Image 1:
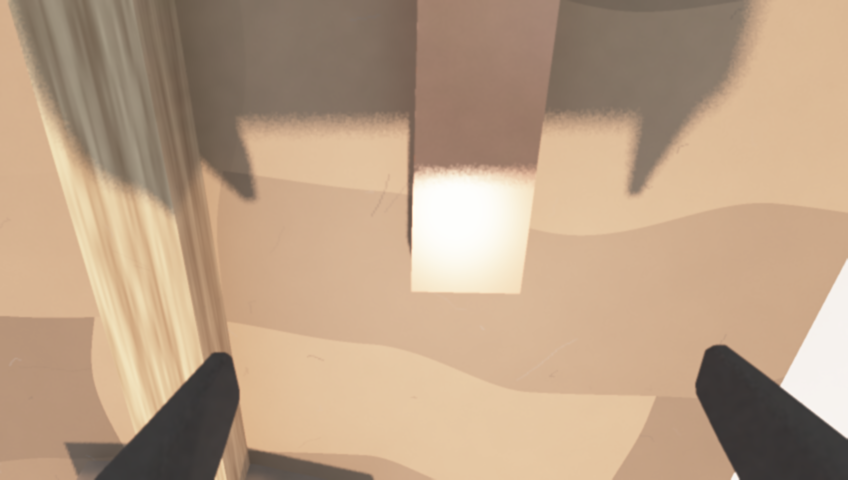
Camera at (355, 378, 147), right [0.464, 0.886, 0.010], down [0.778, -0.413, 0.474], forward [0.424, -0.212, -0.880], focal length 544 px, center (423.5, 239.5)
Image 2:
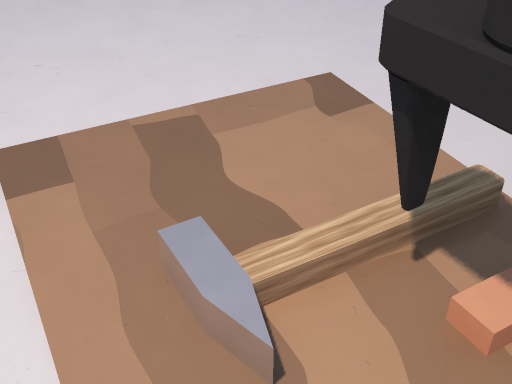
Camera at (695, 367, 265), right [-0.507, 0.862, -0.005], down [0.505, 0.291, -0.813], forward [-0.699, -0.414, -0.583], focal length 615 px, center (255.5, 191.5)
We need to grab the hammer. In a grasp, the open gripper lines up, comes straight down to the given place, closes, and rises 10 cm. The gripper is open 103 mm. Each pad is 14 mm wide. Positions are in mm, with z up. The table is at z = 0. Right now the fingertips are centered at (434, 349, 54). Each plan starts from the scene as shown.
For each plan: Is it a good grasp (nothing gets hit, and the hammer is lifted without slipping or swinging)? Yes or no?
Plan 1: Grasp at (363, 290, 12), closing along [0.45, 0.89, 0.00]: No
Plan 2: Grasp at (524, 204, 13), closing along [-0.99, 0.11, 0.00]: No
